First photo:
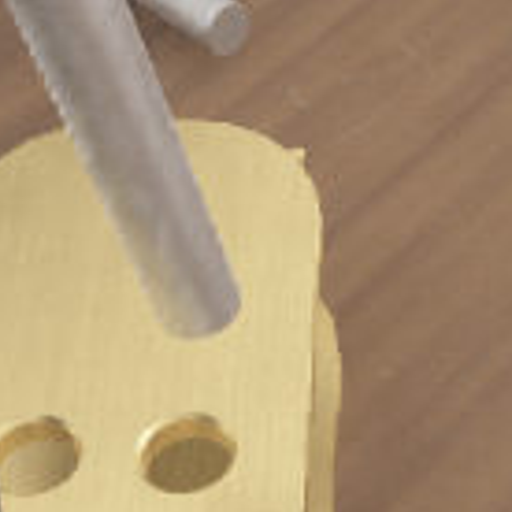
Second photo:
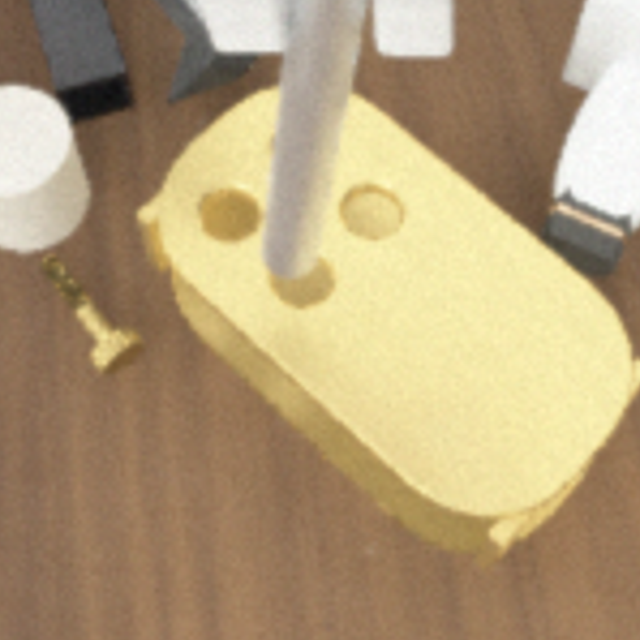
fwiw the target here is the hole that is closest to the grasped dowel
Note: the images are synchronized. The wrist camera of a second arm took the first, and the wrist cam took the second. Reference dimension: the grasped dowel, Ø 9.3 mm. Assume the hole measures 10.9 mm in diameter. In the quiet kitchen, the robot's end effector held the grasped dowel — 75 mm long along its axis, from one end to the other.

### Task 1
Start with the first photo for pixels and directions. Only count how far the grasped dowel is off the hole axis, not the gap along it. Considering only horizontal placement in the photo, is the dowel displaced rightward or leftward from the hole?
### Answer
It's displaced rightward.

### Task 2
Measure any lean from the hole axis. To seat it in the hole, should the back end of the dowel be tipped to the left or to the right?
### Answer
right
